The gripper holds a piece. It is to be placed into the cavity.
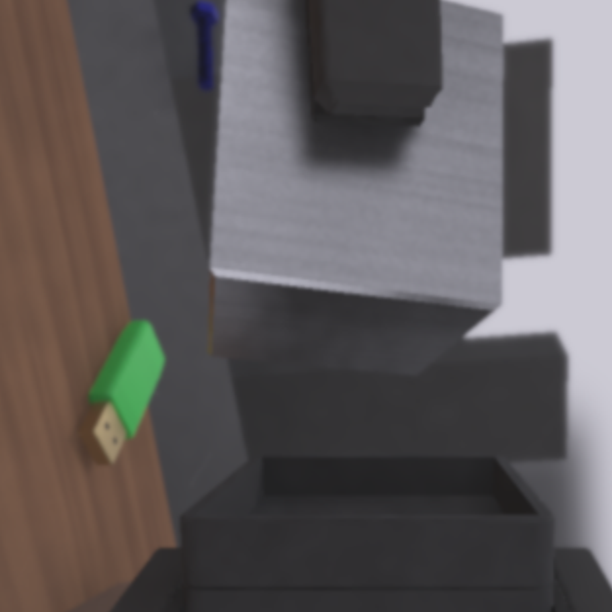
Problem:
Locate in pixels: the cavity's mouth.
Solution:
[373, 479]

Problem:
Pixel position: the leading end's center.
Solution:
[336, 336]

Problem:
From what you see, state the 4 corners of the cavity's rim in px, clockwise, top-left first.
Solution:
[195, 514], [262, 456], [494, 456], [539, 514]

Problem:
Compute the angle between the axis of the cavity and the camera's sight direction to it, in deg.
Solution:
78.3

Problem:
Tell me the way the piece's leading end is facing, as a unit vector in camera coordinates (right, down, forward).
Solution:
[-0.02, 0.99, -0.14]

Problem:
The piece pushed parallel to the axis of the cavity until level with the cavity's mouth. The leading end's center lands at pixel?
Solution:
[339, 483]

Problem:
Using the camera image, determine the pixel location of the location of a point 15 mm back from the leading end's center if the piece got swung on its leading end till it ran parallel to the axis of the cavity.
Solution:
[335, 213]

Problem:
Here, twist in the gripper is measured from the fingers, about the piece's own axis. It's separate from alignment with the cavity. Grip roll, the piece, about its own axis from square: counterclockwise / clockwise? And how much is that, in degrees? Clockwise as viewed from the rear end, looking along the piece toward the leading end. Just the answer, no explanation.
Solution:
0.9 degrees clockwise

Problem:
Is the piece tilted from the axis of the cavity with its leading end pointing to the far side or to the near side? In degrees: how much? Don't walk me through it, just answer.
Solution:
17.7 degrees to the near side

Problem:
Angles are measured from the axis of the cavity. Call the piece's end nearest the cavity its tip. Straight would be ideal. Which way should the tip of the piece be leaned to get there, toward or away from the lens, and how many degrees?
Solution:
Away from the lens, 17.7°

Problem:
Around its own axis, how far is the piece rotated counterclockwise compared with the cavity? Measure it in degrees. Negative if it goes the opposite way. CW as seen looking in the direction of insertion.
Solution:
15.6

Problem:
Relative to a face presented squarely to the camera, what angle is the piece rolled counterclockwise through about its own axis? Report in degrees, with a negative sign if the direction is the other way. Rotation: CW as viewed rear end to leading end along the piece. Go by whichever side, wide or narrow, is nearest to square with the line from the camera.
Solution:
10.0

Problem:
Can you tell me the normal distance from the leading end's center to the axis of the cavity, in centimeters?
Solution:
0.49
